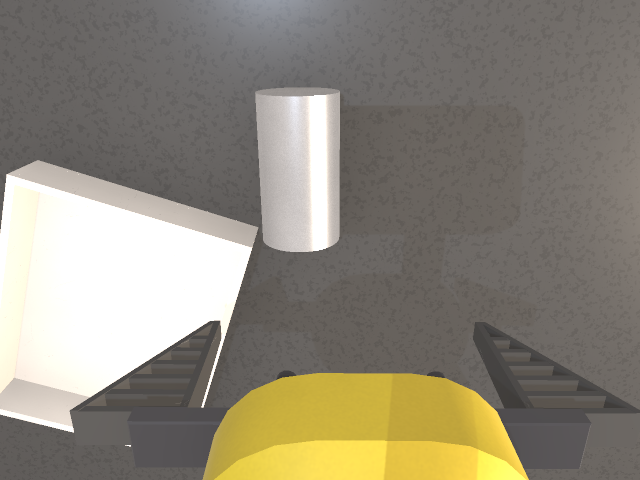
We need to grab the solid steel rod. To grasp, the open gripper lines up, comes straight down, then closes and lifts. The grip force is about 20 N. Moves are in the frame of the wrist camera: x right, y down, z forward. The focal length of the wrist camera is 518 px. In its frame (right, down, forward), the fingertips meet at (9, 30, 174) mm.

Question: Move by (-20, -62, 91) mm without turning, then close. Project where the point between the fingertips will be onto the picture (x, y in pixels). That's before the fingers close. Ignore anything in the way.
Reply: (298, 176)

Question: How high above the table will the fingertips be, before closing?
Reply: 10 mm

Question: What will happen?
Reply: It's held firmly, and lifts cleanly.
